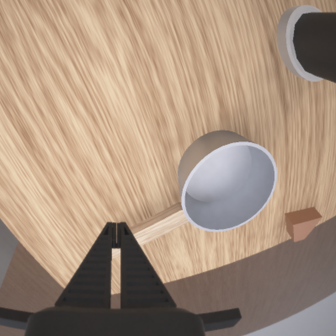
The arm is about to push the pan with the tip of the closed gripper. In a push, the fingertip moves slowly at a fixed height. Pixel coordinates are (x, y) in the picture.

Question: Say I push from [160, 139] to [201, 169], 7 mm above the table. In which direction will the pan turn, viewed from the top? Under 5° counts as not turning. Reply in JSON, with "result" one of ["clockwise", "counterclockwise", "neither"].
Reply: {"result": "neither"}
